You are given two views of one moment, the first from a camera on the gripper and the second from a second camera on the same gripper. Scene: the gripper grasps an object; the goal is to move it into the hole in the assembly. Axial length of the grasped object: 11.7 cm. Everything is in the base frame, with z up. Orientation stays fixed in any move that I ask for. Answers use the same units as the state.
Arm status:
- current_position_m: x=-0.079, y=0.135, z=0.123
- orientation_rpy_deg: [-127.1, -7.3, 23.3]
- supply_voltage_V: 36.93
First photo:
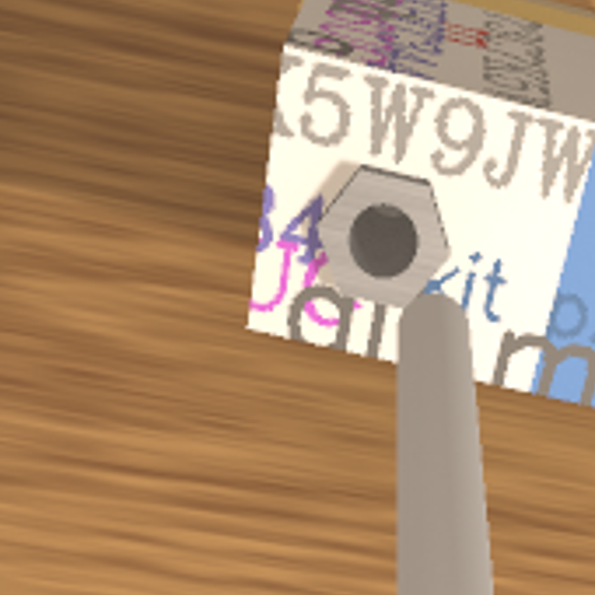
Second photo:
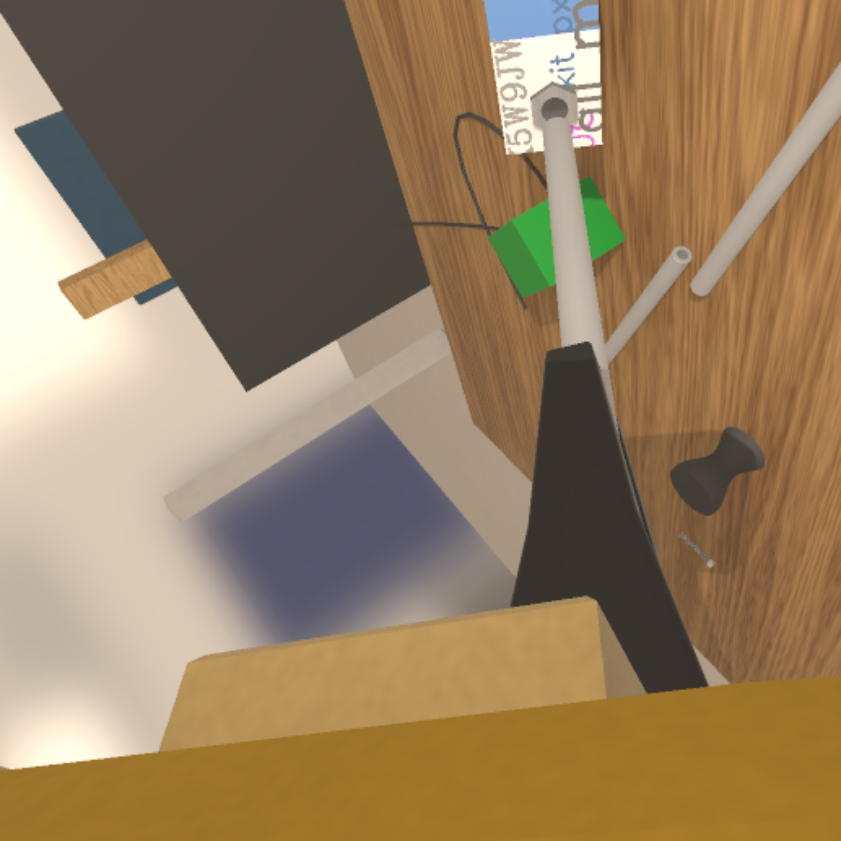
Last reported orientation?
[-127.1, -7.3, 23.3]
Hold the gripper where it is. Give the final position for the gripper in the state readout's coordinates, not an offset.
x=-0.079, y=0.135, z=0.123
